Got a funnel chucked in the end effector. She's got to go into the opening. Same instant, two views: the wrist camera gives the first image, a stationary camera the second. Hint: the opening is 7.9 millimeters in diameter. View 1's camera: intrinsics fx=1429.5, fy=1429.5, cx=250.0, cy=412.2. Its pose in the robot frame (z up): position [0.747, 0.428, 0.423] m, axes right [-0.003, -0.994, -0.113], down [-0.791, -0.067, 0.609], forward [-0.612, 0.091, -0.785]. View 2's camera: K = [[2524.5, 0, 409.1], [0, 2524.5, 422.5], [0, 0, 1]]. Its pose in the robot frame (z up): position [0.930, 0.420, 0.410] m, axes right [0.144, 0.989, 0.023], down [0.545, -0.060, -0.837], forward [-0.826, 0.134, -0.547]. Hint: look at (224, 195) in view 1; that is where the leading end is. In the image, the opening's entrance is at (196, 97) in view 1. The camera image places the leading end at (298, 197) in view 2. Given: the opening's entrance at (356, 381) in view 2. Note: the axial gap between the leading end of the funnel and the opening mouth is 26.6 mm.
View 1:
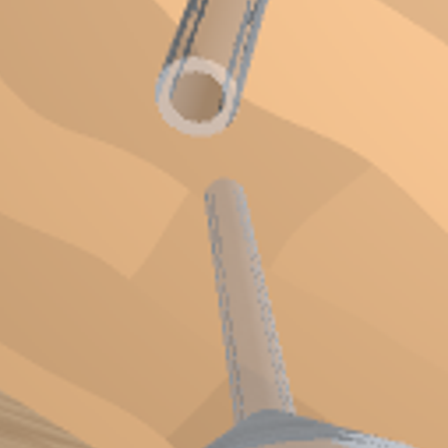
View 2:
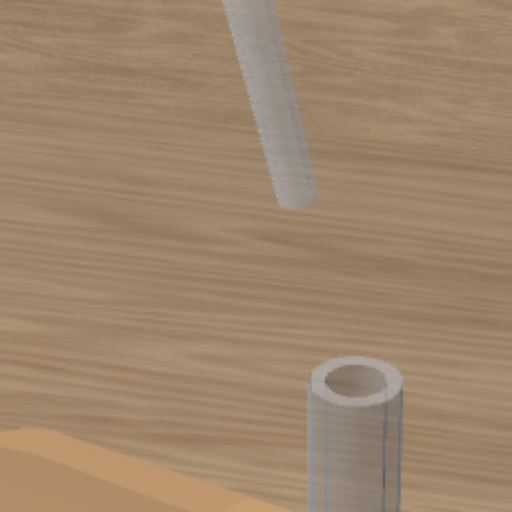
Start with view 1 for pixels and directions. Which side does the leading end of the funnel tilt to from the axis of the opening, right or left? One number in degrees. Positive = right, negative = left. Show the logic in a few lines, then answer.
Leading end at (224, 195)
30 mm back along its center line: (249, 332)
If it were straight, that would be at (190, 327)
The difference has a component of 58.2 px right
At about 9.0 px/mm, that's 58.2 / 9.0 = 6.5 mm
Its tail end leans asin(6.5 / 30) = 13° that way, so its leading end points left
Answer: -13
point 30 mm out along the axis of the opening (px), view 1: (162, 201)
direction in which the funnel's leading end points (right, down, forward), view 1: [-0.11, -0.63, 0.77]
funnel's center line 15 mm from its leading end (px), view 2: (270, 89)
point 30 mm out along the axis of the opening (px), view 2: (359, 172)
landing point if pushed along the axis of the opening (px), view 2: (298, 381)
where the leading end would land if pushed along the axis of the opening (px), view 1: (248, 104)
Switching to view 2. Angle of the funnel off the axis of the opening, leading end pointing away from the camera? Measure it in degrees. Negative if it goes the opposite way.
0
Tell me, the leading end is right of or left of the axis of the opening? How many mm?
7.4 mm left
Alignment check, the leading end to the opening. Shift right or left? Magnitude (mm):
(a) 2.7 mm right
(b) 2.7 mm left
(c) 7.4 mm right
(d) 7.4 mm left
c
